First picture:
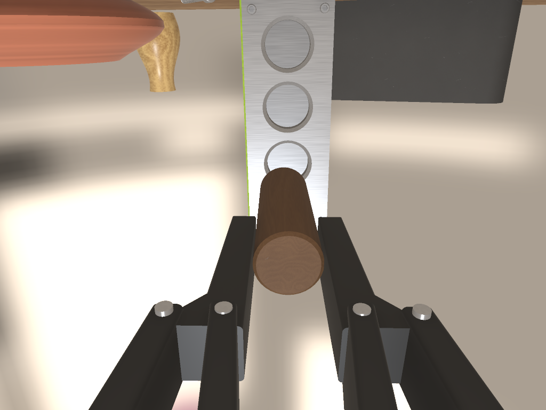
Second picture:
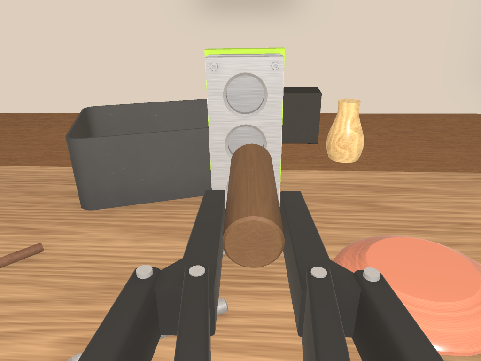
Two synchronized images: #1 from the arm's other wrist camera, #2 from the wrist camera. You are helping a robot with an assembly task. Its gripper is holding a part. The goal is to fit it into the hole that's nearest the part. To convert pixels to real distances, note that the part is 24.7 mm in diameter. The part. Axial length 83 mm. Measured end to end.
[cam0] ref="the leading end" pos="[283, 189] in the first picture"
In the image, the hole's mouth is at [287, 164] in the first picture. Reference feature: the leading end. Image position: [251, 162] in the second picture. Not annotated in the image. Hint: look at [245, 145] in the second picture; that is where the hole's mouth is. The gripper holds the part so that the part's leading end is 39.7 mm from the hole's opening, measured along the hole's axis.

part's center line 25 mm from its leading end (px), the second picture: [251, 180]
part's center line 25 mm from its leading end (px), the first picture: [284, 205]
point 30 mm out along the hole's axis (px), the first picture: [289, 179]
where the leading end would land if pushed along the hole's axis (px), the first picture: [282, 167]
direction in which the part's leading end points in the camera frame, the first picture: [0.00, -0.35, 0.94]
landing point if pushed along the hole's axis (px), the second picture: [250, 142]
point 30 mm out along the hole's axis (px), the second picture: [245, 160]
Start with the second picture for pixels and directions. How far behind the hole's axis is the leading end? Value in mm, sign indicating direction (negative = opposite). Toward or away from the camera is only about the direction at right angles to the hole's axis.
-2.1
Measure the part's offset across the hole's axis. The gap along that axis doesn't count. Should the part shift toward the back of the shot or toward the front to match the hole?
Toward the back
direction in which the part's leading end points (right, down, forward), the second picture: [0.02, -0.43, 0.90]
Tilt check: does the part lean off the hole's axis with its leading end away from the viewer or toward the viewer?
toward
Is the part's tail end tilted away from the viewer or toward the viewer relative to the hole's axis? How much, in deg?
2° away
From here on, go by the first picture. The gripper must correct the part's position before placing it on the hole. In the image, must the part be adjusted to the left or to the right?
To the right
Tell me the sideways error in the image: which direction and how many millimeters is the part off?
Left, 3.5 mm
